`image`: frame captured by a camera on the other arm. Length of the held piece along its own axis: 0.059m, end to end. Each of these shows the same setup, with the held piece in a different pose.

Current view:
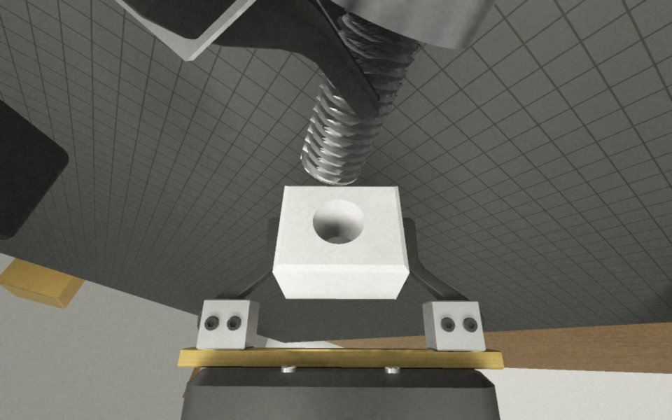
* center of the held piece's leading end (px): x=330, y=164
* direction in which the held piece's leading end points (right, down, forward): [-0.30, 0.65, 0.70]

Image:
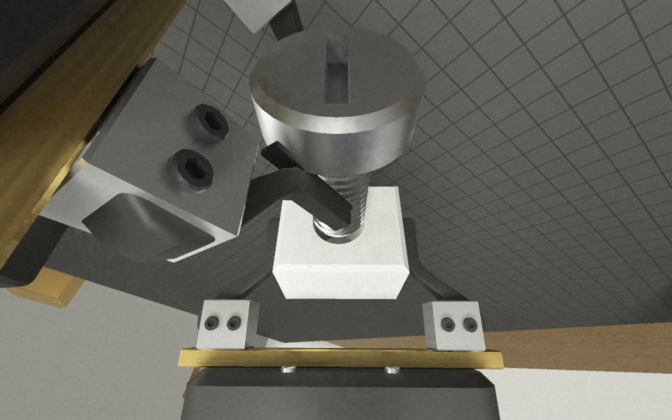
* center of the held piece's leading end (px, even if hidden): x=338, y=215
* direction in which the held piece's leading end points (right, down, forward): [0.00, 0.56, 0.83]

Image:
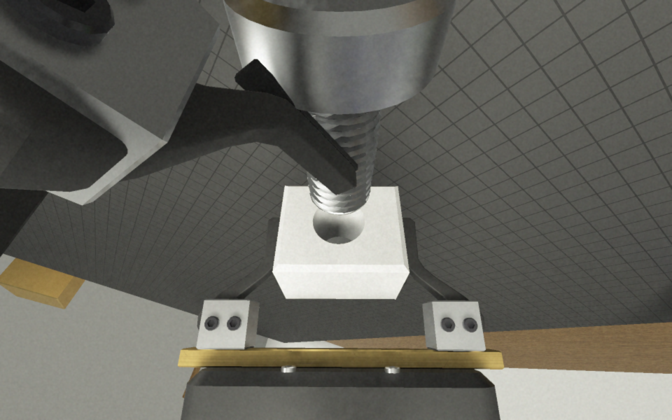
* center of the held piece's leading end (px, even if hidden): x=340, y=191
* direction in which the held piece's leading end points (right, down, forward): [0.00, 0.56, 0.83]

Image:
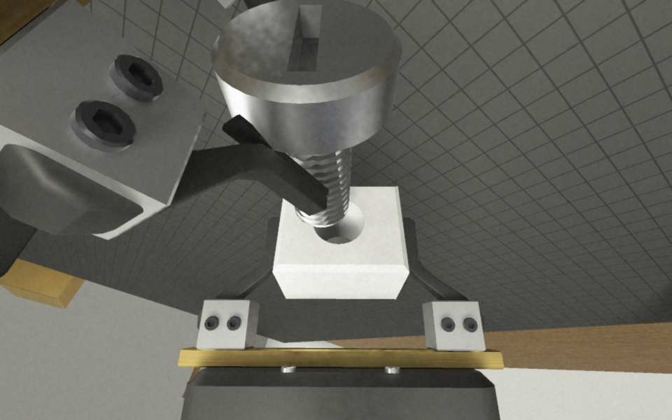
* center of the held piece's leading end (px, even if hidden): x=322, y=205
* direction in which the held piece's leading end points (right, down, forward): [0.00, 0.56, 0.83]

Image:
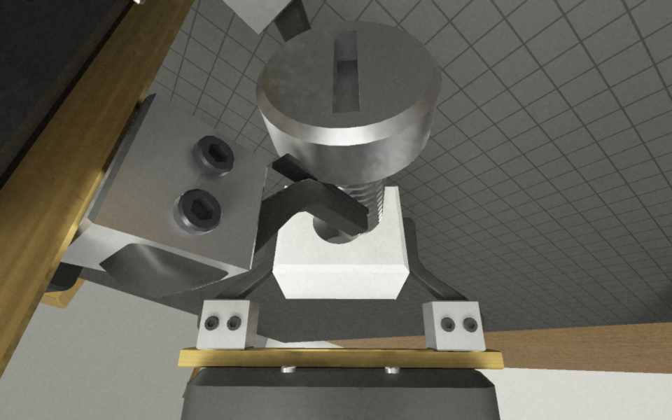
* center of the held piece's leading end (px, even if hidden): x=356, y=212
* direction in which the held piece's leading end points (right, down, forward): [0.08, 0.51, 0.86]

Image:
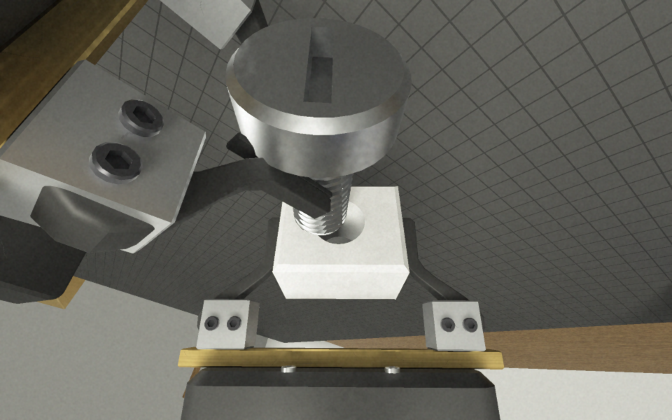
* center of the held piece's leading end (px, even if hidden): x=320, y=212
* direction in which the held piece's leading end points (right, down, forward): [-0.06, 0.53, 0.84]

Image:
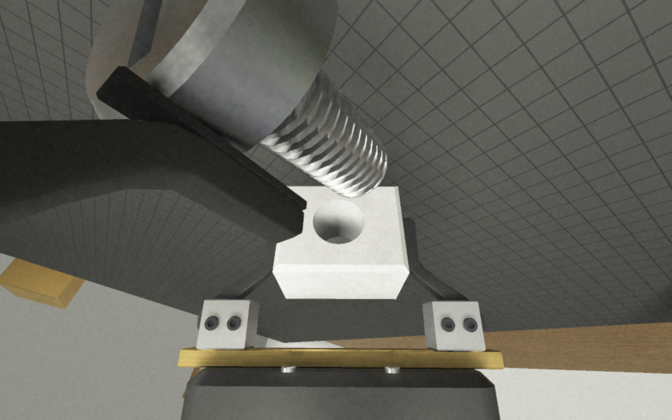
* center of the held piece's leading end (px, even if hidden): x=358, y=167
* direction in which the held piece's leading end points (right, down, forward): [0.49, 0.28, 0.82]

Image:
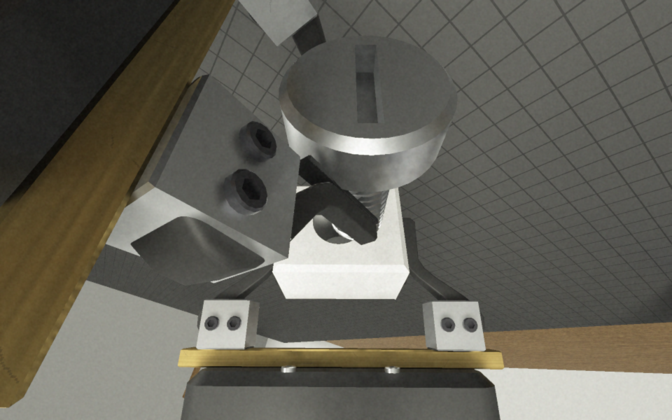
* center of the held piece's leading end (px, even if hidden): x=356, y=218
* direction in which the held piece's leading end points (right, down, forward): [0.01, 0.52, 0.85]
